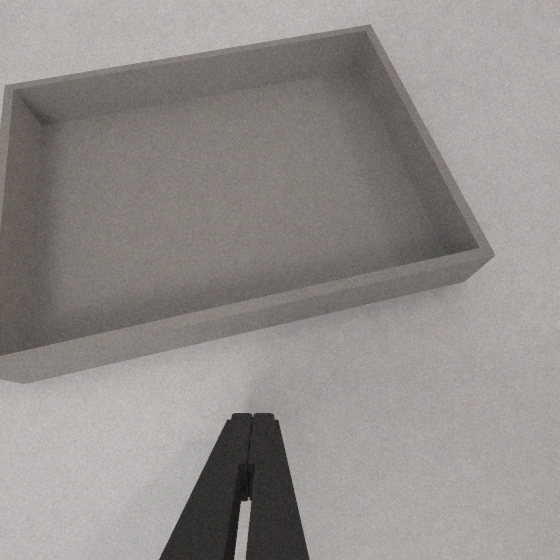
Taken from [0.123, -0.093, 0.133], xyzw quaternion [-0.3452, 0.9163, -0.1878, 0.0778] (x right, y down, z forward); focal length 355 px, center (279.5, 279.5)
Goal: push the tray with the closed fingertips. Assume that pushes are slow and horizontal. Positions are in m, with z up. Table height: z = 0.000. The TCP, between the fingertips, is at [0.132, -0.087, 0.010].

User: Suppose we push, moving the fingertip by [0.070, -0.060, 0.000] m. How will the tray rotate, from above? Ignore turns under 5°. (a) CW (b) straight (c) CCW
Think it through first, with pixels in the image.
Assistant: The push goes from [253, 430] to [228, 196].
In the image, it goes mostly up.
The center of mass is at [224, 186]. Projected to the push's height, it's at [223, 180].
The push's line passes through the center of mass.
Pushing up, through the center of mass, slides it with almost no turn.
Answer: b

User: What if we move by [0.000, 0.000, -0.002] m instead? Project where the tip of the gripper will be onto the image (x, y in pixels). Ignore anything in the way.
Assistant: [254, 430]

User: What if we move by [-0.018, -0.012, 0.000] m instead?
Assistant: [321, 440]

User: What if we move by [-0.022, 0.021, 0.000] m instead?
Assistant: [259, 546]
